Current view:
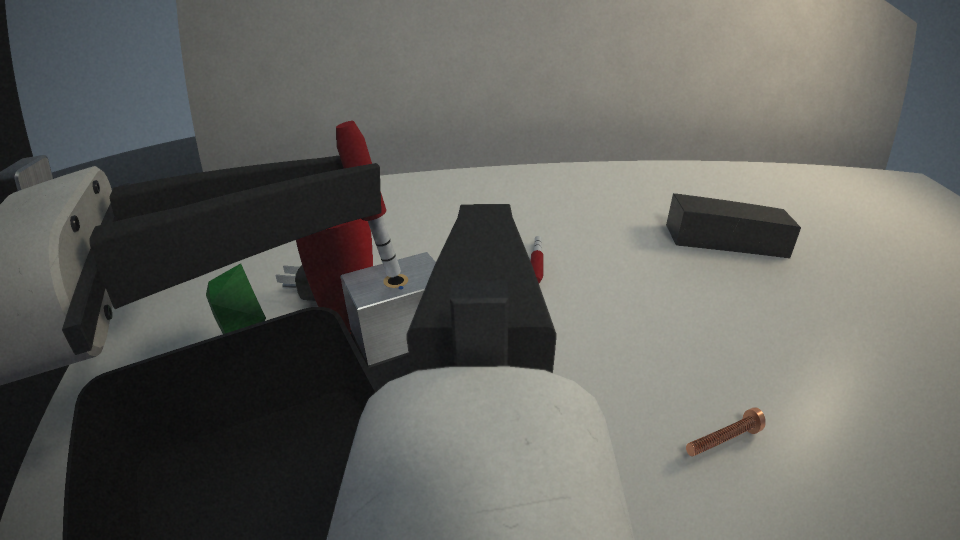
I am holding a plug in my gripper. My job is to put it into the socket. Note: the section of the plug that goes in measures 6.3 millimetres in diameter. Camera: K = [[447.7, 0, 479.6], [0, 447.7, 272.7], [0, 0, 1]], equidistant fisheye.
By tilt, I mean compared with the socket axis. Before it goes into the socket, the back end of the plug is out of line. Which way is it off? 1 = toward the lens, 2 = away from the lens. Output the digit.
1
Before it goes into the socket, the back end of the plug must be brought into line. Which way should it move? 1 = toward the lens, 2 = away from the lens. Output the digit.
2
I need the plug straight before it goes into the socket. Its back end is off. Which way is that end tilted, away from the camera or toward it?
Toward the camera.
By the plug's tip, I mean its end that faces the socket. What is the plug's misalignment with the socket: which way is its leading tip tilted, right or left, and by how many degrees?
Right, 11 degrees
